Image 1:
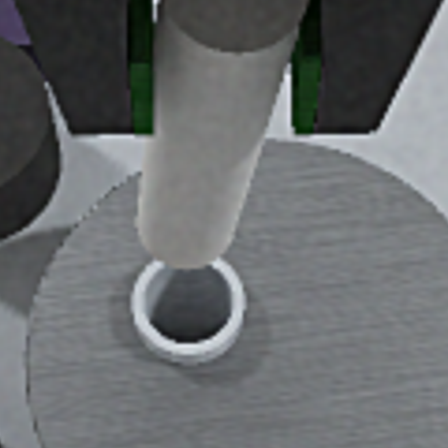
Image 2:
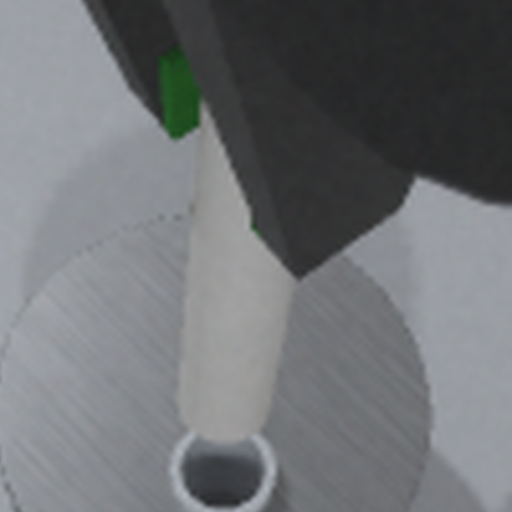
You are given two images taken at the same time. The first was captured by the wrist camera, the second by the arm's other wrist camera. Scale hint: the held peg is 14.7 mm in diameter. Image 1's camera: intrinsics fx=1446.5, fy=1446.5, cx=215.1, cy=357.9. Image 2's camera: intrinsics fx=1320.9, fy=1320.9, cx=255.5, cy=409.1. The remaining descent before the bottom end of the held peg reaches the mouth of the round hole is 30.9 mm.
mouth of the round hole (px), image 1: (188, 301)
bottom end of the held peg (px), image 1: (185, 222)
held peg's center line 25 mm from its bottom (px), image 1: (197, 165)
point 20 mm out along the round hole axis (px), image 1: (186, 255)
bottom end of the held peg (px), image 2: (223, 402)
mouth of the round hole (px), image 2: (222, 468)
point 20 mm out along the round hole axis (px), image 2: (225, 426)
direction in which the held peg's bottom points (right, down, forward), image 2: [-0.09, 0.51, 0.86]
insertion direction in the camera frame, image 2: [-0.05, 0.39, 0.92]
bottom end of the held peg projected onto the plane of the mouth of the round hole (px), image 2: (219, 471)
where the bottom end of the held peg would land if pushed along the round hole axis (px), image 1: (188, 296)
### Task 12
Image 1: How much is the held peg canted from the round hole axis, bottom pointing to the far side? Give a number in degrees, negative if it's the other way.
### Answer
7
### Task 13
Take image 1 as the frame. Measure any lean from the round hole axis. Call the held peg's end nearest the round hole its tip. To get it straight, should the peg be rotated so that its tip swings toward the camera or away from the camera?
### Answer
Toward the camera
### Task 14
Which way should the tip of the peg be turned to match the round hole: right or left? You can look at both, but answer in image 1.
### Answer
Right
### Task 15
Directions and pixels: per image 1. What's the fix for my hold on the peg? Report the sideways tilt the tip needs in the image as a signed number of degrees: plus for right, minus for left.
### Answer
4°
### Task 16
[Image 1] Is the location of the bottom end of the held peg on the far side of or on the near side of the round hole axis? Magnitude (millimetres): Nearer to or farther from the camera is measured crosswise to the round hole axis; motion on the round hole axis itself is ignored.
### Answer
far side, 0.8 mm
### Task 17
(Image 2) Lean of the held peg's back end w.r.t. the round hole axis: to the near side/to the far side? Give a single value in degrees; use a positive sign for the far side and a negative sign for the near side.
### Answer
8
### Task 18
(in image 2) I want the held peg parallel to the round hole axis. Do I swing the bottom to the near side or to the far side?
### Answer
far side
